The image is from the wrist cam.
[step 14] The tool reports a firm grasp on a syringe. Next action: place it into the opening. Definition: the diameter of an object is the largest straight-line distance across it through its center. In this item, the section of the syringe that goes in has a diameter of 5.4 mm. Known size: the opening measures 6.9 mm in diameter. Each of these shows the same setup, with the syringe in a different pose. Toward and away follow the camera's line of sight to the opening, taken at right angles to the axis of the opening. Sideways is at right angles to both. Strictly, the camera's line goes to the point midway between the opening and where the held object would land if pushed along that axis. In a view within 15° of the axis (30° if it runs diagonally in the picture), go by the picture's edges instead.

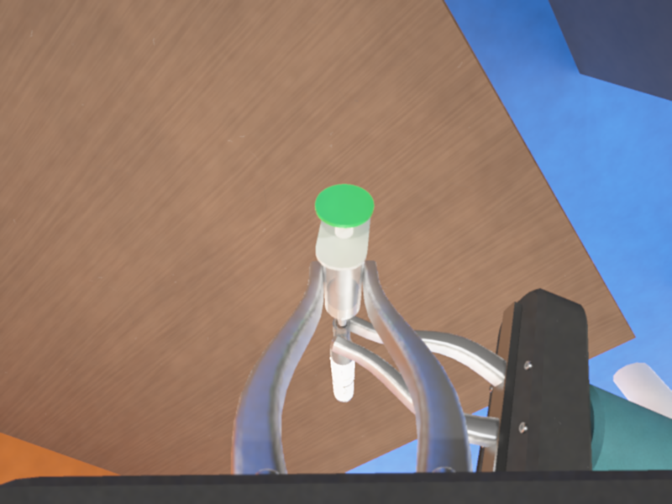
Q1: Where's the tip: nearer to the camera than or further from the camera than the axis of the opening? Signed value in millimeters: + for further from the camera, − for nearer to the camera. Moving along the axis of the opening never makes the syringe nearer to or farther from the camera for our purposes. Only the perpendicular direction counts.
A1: -3.2
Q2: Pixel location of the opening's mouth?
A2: [341, 323]
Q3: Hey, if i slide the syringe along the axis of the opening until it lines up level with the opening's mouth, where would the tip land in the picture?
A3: [342, 328]

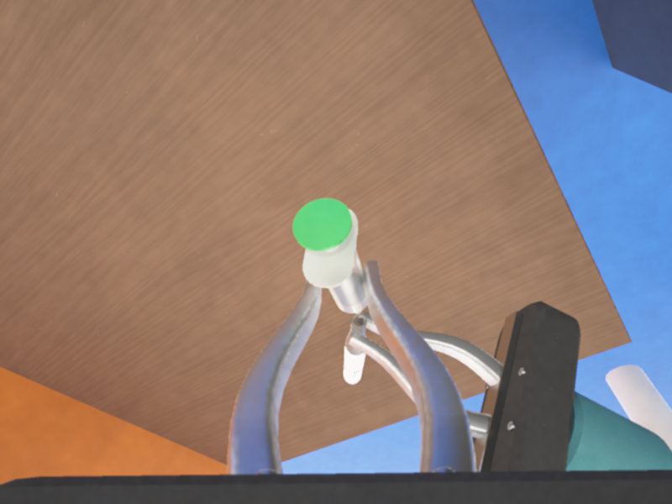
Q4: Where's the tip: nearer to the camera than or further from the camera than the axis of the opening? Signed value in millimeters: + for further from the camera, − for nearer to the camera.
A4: -6.6
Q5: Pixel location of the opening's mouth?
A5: [359, 321]
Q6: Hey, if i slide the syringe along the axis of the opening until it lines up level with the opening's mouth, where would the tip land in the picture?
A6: [355, 330]

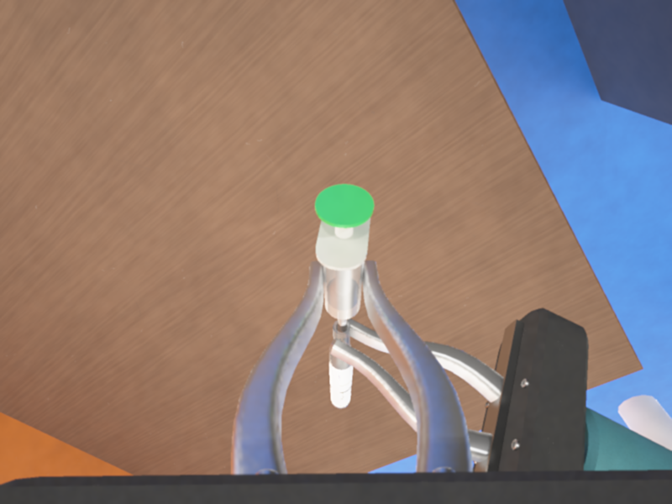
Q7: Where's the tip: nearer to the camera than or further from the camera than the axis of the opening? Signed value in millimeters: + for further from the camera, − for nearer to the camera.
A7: -3.1
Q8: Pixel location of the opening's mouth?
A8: [341, 327]
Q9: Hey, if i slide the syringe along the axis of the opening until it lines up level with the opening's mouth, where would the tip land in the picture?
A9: [342, 332]

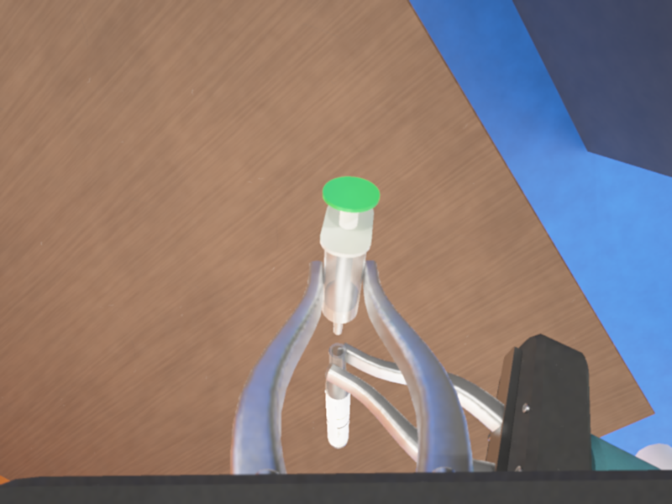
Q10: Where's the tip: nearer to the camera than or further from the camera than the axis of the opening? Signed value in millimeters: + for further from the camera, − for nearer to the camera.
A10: -0.2
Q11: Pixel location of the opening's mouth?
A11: [337, 350]
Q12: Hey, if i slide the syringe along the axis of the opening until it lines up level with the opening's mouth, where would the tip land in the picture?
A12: [337, 351]

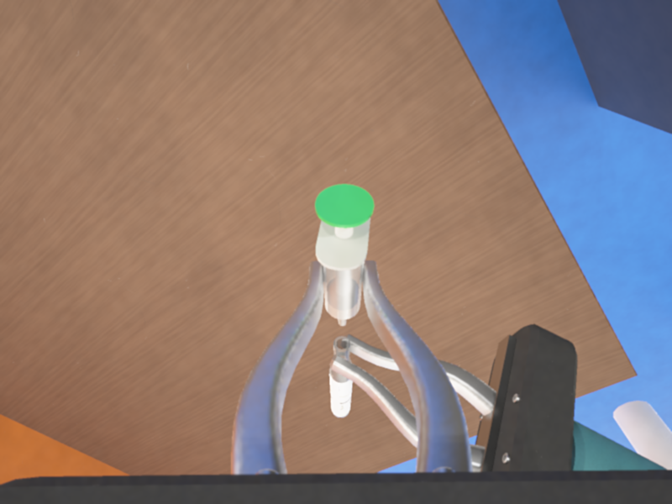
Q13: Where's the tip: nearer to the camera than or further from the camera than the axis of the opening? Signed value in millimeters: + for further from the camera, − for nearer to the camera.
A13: 0.0
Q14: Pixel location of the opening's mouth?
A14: [341, 343]
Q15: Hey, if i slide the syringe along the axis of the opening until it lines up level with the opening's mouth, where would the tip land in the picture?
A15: [341, 343]

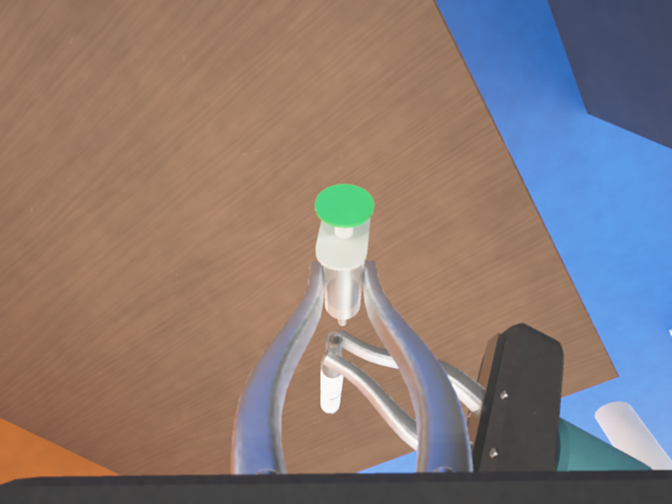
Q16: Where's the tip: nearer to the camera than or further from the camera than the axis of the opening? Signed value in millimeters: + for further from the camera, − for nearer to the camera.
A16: -2.4
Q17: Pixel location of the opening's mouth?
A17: [334, 339]
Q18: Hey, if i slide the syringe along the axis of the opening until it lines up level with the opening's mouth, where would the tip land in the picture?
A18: [340, 343]

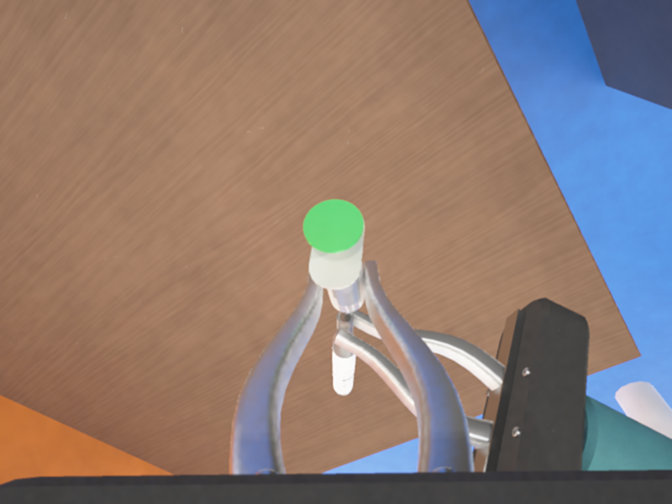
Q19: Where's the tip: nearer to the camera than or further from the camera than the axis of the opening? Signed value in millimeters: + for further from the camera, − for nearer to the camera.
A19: 0.2
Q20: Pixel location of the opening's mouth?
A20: [345, 316]
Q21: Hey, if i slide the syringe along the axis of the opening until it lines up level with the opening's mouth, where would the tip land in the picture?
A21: [349, 316]

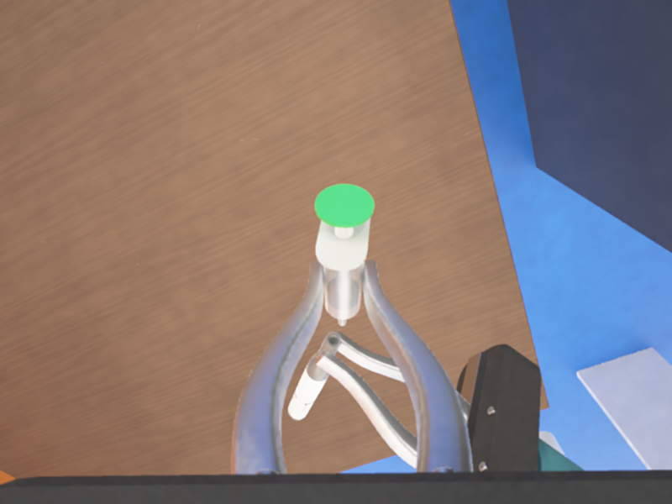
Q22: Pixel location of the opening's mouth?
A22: [333, 339]
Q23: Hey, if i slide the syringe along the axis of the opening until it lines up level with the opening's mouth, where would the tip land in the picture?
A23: [333, 339]
